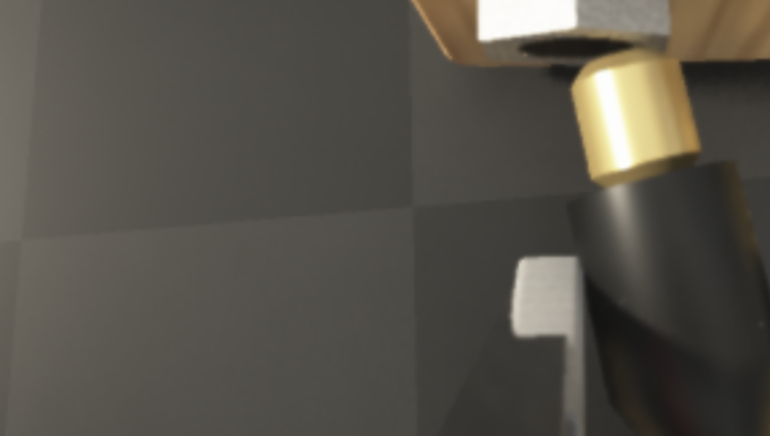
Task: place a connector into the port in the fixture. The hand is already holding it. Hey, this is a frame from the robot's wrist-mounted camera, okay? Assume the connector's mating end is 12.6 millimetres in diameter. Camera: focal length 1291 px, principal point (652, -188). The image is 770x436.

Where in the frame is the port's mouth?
(576, 47)
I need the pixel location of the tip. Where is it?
(621, 58)
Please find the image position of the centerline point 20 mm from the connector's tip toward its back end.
(664, 238)
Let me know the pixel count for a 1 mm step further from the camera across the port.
1.7
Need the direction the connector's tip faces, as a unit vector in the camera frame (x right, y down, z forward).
[-0.24, -0.91, 0.33]
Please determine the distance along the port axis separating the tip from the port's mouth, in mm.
1.1
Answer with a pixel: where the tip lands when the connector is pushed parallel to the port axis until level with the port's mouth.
(621, 49)
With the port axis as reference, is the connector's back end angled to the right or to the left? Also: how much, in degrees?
12° right
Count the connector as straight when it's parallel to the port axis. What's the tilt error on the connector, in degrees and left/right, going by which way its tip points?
12° left
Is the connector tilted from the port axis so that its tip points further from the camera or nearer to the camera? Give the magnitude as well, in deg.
1° nearer
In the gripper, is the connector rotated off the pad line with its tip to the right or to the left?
Left
